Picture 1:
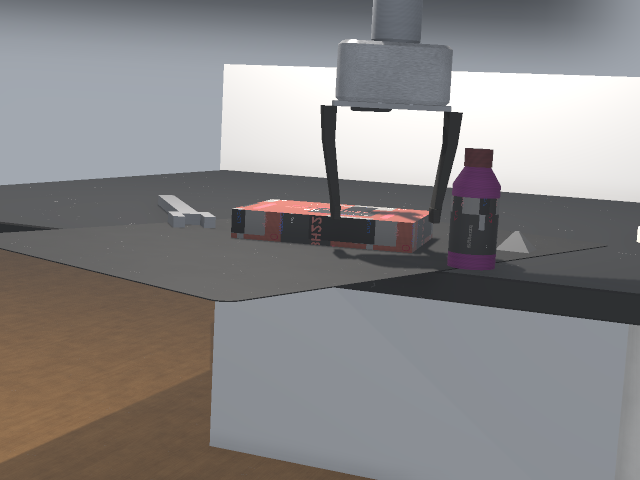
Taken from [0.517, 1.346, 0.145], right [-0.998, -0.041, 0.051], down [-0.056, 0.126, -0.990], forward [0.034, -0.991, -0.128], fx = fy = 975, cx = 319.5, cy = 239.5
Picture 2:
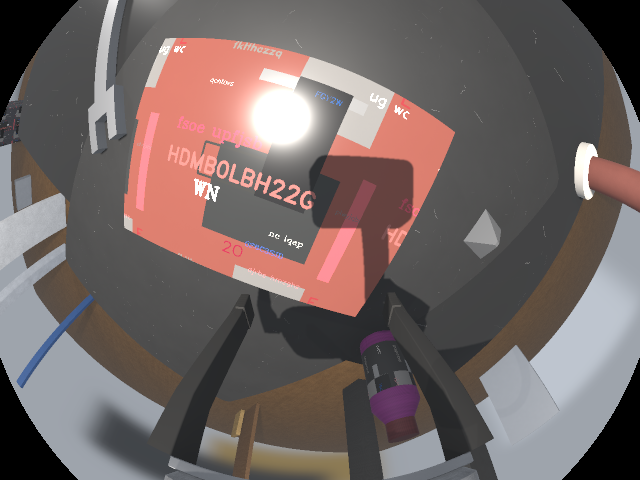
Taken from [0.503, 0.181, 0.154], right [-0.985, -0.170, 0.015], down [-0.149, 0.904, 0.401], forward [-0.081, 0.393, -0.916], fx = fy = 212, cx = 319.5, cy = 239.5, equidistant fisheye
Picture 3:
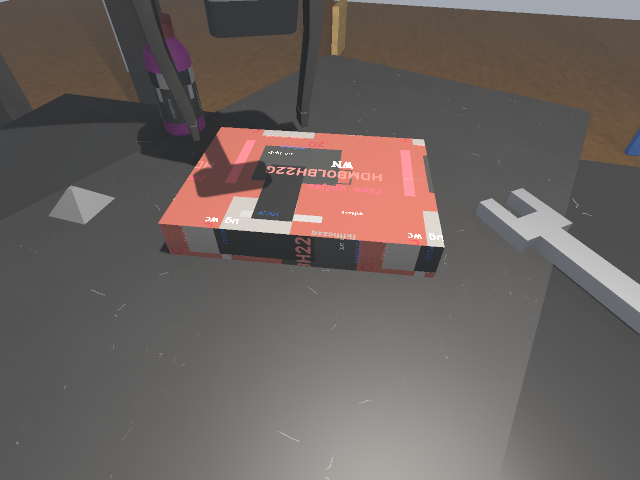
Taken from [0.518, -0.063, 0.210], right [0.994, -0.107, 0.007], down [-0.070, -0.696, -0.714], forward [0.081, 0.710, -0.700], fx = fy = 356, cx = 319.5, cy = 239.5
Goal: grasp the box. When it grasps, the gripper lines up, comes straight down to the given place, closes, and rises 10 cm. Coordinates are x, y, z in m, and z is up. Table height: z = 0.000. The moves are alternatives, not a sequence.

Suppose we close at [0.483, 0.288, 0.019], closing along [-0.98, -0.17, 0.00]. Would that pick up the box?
No.

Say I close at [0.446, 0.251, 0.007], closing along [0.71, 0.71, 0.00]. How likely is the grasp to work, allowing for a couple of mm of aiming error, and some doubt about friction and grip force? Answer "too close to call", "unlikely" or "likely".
unlikely
